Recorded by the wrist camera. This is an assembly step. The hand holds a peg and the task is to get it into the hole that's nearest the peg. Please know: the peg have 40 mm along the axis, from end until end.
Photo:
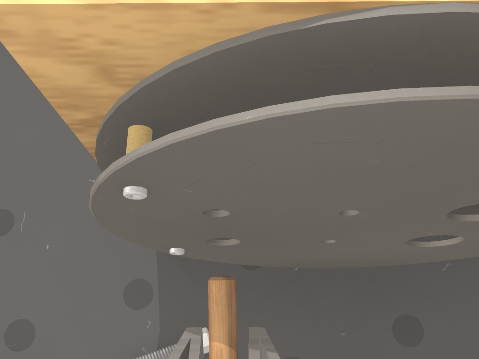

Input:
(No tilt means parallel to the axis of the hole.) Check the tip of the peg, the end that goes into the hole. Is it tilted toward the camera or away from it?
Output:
Toward the camera
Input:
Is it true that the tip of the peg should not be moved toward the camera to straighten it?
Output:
Yes
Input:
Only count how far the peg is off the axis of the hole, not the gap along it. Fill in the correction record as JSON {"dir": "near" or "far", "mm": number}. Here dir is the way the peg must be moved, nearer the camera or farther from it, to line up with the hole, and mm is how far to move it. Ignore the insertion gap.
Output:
{"dir": "far", "mm": 4.7}
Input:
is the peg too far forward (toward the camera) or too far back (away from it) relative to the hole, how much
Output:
too far forward, 4.7 mm
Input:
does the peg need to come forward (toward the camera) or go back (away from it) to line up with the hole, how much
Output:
back, 4.7 mm
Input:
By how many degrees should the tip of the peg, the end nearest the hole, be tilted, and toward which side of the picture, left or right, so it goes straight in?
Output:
2° to the right
